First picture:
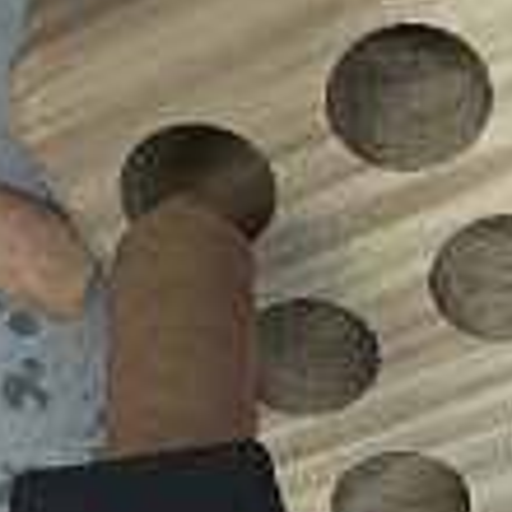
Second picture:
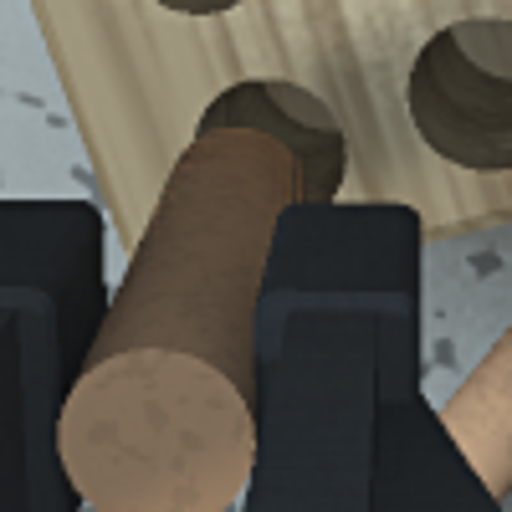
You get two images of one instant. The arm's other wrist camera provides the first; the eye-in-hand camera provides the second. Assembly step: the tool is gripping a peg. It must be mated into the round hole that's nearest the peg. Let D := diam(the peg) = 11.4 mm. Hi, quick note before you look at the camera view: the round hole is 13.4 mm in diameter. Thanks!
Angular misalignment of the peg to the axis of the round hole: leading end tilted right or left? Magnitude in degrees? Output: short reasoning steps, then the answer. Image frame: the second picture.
Leading end at (244, 173)
50 mm back along its center line: (178, 374)
If it were straight, that would be at (87, 411)
The difference has a component of 92.7 px right
At about 15.5 px/mm, that's 92.7 / 15.5 = 6.0 mm
Its tail end leans asin(6.0 / 50) = 7° that way, so its leading end points left
So: Left, 7°

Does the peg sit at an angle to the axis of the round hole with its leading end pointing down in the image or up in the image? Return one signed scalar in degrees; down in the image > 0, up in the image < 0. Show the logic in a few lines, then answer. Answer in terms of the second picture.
Leading end at (244, 173)
50 mm back along its center line: (178, 374)
If it were straight, that would be at (87, 411)
The difference has a component of 38.6 px up in the image
At about 14.55 px/mm, that's 38.6 / 14.55 = 2.7 mm
Its tail end leans asin(2.7 / 50) = 3° that way, so its leading end points down in the image
So: 3

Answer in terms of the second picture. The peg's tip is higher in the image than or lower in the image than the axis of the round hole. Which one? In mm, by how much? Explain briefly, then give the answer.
Leading end at (244, 173), round hole at (270, 153)
Gap along the axis ≈ 4.2 mm
Pushed straight in, it lands at (254, 159)
Its miss has a component of 6.2 px down in the image
Scale that way ≈ 11.14 px/mm
Offset = 6.2 / 11.14 = 0.6 mm
So: Lower, 0.6 mm
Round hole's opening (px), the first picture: (198, 193)
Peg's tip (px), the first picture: (183, 208)
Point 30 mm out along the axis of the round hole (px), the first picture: (165, 424)
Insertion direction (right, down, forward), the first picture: [0.07, -0.73, 0.68]
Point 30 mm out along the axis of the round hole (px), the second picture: (192, 273)
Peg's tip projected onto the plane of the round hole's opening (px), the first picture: (188, 180)

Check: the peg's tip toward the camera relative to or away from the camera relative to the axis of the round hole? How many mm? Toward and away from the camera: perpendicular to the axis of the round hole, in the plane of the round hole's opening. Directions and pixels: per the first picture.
Toward, 1.1 mm

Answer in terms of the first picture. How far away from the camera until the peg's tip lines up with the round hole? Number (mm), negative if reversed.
1.1
